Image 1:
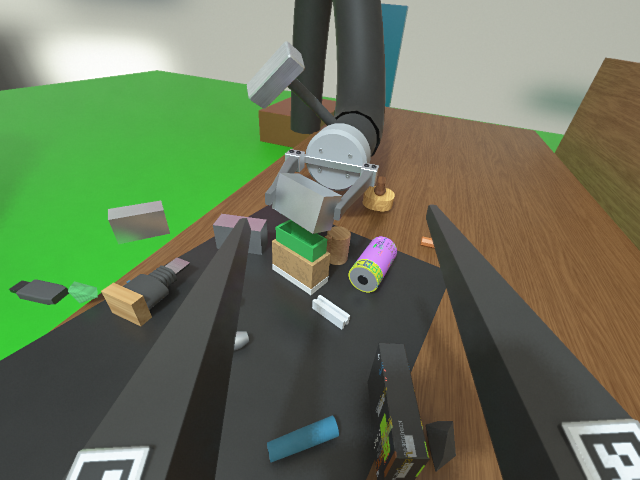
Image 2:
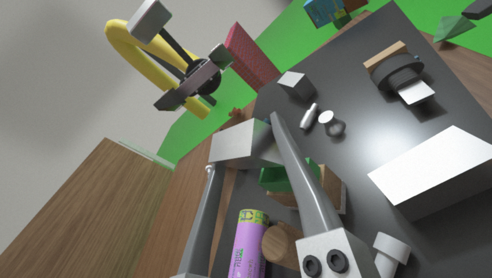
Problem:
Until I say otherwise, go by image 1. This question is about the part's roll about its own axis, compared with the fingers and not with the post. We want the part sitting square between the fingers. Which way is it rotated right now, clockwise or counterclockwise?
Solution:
Right now it's rotated clockwise, by 25°.
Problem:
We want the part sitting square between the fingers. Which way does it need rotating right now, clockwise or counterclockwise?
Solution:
It needs rotating counterclockwise, by 25°.
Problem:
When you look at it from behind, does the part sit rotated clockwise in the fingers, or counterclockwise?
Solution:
clockwise
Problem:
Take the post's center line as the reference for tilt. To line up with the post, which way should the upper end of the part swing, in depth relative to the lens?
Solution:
Toward the lens
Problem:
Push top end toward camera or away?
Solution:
toward
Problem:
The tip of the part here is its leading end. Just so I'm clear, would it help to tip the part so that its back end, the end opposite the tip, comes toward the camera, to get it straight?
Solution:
Yes
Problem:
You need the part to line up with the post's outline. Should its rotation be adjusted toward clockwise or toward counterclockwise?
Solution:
It should be adjusted toward counterclockwise.
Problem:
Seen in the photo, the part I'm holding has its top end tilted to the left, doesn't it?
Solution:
No
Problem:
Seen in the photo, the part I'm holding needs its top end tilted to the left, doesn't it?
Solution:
Yes
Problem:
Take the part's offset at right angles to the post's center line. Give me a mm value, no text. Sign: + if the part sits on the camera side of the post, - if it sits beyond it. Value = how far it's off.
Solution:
8.4
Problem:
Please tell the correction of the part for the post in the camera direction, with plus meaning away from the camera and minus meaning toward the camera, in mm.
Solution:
+8.4 mm
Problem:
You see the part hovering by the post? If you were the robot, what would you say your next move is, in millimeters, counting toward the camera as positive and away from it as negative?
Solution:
-8.4 mm
